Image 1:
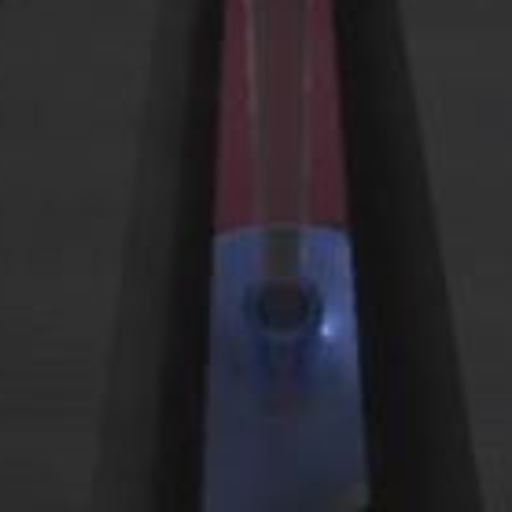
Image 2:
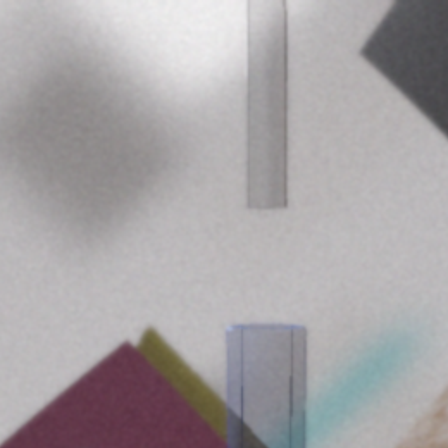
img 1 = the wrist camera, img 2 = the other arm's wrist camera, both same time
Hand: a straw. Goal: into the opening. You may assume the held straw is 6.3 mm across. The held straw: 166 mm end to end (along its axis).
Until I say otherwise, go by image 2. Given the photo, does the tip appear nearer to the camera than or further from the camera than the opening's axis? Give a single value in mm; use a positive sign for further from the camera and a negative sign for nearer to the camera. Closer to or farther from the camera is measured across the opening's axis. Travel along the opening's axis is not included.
0

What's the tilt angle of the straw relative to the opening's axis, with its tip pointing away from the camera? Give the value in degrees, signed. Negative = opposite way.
0
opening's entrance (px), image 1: (282, 306)
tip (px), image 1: (281, 264)
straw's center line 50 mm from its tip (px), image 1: (279, 104)
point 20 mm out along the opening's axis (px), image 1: (281, 259)
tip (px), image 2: (266, 208)
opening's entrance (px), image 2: (266, 326)
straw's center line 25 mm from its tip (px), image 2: (266, 53)
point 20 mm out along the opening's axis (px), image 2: (266, 197)
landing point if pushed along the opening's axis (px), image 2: (266, 326)
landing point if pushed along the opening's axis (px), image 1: (282, 306)

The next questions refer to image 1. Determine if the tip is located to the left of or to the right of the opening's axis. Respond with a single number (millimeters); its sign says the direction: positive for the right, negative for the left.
0
